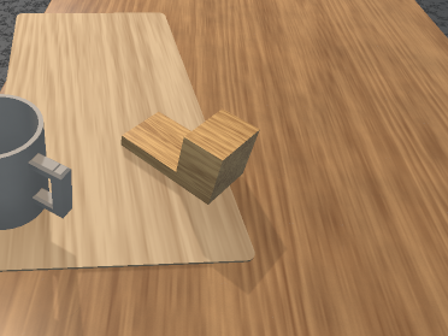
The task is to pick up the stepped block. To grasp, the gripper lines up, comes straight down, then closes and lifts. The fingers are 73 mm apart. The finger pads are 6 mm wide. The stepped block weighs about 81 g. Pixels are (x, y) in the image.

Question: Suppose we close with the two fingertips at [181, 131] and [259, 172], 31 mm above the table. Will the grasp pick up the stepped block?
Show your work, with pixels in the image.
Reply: Way in: clear.
The fingers overlap it by 20 mm from their tips.
Width at the pads: 36 mm
Once gripped, the pads press on it about 5° from head-on.
Weight: about 81 g
Center of mass: [199, 152], 15 mm horizontally from the middle of where it's gripped
The pads can hold that.
Answer: Yes.
